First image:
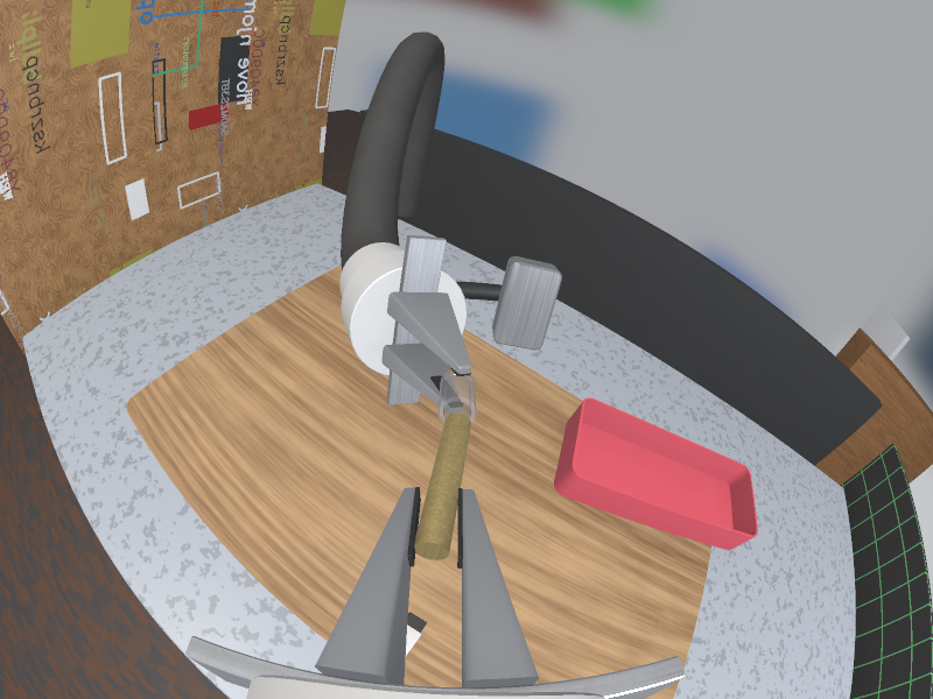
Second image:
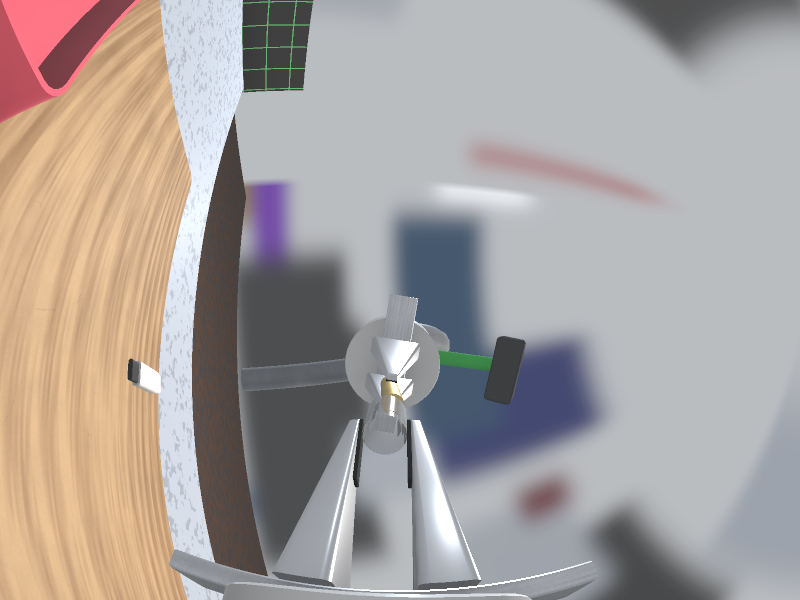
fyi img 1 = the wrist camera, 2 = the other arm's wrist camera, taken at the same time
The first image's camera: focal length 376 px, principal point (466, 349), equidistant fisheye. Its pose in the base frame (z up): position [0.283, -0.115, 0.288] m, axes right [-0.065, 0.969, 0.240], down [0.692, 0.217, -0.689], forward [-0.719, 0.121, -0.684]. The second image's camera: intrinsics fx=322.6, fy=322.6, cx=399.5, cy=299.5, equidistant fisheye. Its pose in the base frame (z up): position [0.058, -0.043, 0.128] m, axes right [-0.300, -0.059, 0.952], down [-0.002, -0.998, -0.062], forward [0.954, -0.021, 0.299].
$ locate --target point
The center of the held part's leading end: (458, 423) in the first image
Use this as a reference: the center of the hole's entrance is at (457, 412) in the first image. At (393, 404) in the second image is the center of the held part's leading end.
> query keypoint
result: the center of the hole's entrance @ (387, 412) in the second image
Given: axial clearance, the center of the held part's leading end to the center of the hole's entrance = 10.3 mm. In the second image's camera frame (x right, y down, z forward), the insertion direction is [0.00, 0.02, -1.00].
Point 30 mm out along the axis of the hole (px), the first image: (456, 461)
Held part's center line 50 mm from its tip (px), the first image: (436, 527)
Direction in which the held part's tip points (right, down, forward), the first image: [0.12, -0.49, 0.86]
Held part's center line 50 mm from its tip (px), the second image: (389, 386)
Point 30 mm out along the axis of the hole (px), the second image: (389, 392)
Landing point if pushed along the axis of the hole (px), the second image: (392, 412)
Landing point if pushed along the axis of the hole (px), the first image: (458, 408)

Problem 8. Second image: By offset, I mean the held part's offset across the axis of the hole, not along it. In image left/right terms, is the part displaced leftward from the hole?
No

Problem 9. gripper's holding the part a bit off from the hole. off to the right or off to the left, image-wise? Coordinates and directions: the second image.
to the right

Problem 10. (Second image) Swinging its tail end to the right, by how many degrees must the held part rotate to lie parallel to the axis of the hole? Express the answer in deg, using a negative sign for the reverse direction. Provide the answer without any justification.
3

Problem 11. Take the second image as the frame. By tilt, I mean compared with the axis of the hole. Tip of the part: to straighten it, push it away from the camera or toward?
Away

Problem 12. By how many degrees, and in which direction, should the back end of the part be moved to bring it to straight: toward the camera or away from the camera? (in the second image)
7°, toward the camera

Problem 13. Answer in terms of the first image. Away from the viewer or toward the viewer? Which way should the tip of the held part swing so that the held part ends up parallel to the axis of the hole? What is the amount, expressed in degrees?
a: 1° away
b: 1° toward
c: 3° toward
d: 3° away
d
